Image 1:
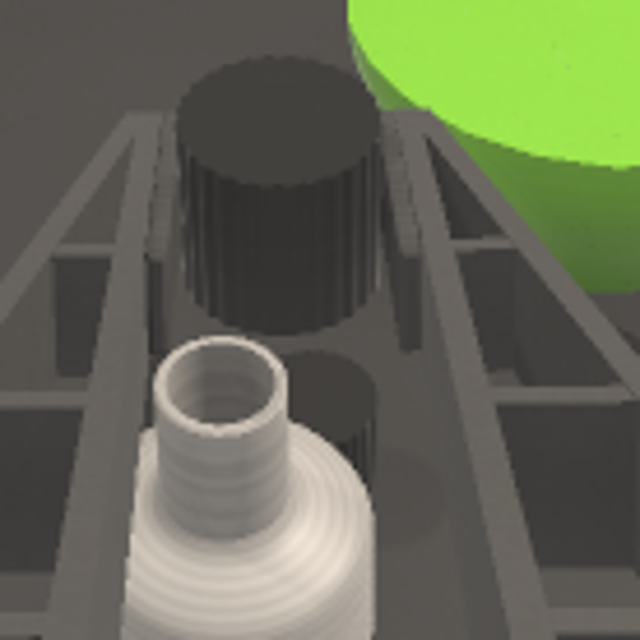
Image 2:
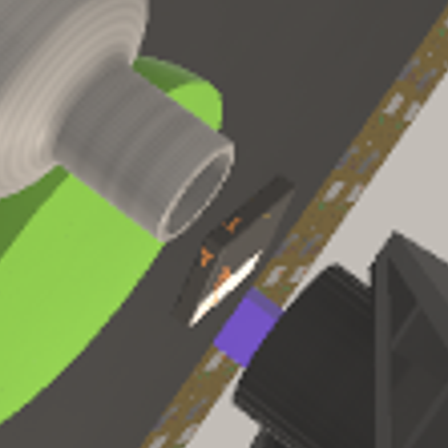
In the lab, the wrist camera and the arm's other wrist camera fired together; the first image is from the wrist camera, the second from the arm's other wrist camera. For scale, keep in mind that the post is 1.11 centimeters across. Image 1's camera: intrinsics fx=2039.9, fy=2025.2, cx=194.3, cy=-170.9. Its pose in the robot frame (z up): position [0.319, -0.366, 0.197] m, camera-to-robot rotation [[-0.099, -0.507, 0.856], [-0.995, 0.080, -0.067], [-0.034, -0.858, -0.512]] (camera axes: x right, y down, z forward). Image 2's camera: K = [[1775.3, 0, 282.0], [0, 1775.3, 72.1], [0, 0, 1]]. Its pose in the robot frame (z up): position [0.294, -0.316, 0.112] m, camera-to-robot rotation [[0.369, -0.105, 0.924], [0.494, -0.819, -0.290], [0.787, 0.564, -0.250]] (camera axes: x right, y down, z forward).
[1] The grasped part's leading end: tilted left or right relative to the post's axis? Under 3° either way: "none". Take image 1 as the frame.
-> none

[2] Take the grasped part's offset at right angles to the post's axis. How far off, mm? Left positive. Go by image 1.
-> -5 mm

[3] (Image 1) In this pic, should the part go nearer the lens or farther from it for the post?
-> Farther

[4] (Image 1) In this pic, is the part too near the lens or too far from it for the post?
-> Too near
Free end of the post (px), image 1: x=220, y=383
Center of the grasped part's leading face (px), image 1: x=280, y=265
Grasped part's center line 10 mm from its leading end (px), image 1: x=279, y=167
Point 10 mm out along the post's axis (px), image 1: x=217, y=293
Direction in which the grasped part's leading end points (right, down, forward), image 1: [0.03, 0.86, 0.51]
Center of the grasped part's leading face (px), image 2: x=286, y=333
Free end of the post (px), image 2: x=198, y=193
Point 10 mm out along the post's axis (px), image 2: x=285, y=258
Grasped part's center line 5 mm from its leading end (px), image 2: x=330, y=367
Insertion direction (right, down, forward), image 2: [-0.79, -0.56, 0.25]
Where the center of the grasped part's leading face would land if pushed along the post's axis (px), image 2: x=163, y=240
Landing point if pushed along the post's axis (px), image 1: x=283, y=393
